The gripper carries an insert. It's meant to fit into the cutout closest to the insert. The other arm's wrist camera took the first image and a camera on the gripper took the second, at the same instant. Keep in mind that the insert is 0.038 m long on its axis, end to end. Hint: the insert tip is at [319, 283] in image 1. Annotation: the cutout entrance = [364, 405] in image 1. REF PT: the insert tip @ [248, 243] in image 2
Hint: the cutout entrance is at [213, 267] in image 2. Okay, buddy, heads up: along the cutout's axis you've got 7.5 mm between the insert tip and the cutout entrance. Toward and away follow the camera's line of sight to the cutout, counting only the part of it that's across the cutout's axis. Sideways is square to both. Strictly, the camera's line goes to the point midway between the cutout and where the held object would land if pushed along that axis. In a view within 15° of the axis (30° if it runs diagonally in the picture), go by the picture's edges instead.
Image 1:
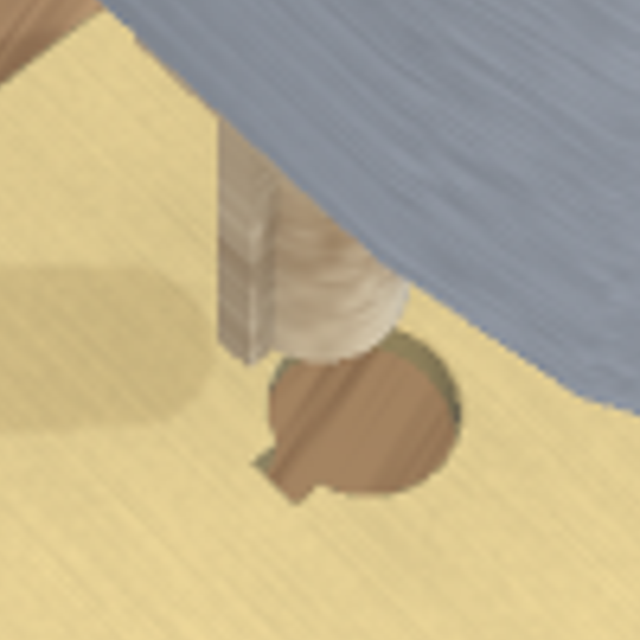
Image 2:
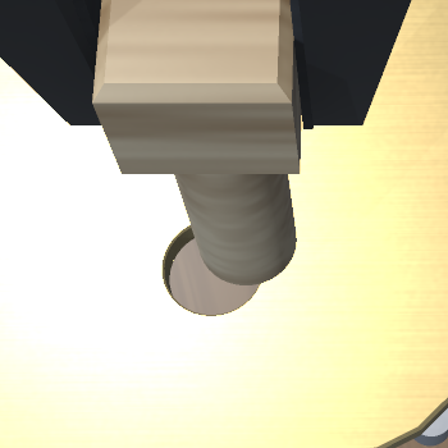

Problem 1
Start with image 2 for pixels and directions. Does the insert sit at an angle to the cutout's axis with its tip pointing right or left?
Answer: Left

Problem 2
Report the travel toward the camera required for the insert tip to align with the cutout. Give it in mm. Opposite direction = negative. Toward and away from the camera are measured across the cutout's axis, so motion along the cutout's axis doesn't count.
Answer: -2.1

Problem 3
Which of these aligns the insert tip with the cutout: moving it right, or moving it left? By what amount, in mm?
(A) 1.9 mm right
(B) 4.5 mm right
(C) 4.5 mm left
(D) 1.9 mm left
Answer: C

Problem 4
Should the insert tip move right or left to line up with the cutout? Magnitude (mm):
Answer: Left, 4.5 mm

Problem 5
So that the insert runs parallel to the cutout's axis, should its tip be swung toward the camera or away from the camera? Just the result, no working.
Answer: Away

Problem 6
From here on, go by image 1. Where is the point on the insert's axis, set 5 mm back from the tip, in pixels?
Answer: [321, 242]

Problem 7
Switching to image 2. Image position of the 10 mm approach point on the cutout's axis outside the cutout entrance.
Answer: [197, 233]

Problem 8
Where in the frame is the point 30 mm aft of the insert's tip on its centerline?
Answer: [210, 77]

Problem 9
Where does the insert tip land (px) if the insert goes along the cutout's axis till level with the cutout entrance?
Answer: [257, 267]

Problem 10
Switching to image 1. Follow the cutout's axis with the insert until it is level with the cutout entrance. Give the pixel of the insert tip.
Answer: [306, 345]

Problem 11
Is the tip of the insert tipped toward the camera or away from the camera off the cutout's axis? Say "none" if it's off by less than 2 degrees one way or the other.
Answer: Away

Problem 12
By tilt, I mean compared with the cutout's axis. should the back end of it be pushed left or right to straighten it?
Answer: right

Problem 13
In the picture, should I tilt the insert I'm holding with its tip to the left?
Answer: Yes

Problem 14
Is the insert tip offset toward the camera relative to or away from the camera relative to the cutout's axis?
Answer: Away

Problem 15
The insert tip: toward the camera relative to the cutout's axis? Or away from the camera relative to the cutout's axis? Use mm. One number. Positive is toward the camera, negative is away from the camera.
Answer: -2.9
